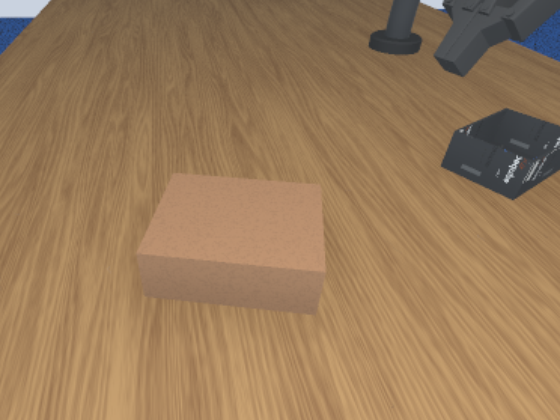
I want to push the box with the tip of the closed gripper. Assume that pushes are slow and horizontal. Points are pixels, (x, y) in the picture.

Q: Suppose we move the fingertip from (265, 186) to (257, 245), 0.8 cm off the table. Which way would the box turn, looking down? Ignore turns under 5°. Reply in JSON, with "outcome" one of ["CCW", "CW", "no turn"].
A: {"outcome": "CW"}
